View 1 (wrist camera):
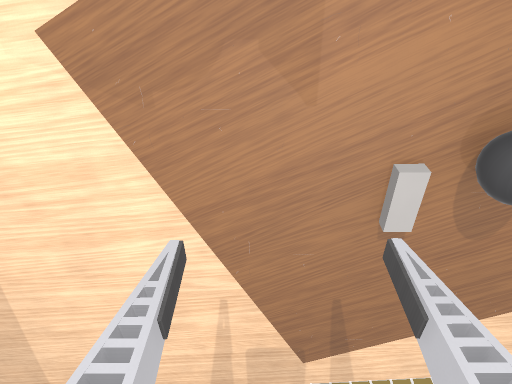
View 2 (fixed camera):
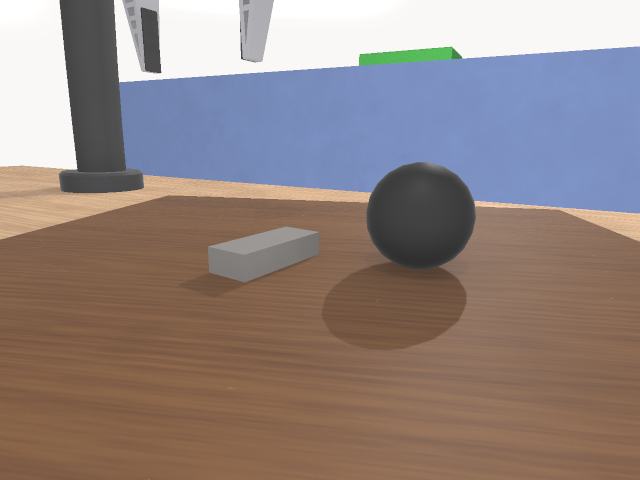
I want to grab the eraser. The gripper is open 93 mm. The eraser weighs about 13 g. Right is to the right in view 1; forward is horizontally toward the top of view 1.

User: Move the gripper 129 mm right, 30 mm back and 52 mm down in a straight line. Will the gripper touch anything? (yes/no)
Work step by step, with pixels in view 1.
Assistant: Path of the gripper's tip: [284, 248] to [477, 225]
Height above the table: 107 mm to 55 mm
Nothing is in the way.
Answer: no
